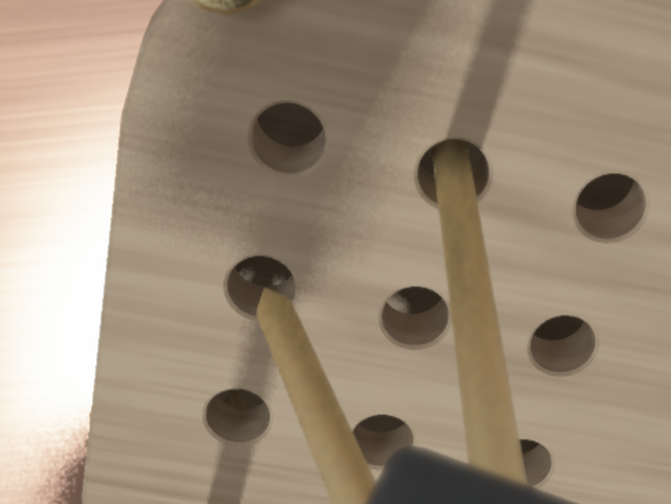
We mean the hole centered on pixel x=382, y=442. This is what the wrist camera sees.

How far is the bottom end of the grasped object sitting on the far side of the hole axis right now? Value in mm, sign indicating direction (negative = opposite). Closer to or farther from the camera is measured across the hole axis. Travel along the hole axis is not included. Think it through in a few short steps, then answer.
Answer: Leading end at (266, 290), hole at (382, 442)
Gap along the axis ≈ 2.7 mm
Pushed straight in, it lands at (268, 273)
Its miss has a component of 164.0 px toward the camera
Scale that way ≈ 10.8 px/mm
Offset = 164.0 / 10.8 = 15.2 mm
Answer: -15.2
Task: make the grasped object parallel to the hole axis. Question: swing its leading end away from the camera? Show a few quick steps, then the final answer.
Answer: If it were straight, the grasped object would be seen about 29° from end-on
It's seen about 24° from end-on
Its rear end leans 29 - 24 = 5° toward the camera, so its leading end points away from the camera
Answer: No
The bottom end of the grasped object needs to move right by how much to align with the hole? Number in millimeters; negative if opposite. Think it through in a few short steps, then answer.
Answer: Leading end at (266, 290), hole at (382, 442)
Gap along the axis ≈ 2.7 mm
Pushed straight in, it lands at (268, 273)
Its miss has a component of 119.6 px left
Scale that way ≈ 12.64 px/mm
Offset = 119.6 / 12.64 = 9.5 mm
Answer: +9.5
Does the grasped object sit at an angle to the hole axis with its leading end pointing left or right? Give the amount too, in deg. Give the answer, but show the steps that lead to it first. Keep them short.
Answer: Leading end at (266, 290)
20 mm back along its center line: (320, 416)
If it were straight, that would be at (248, 445)
The difference has a component of 72.1 px right
At about 16.36 px/mm, that's 72.1 / 16.36 = 4.4 mm
Its rear end leans asin(4.4 / 20) = 13° that way, so its leading end points left
Answer: Left, 13 degrees
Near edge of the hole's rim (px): (383, 416)
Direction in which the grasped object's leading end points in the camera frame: [-0.27, -0.51, 0.82]
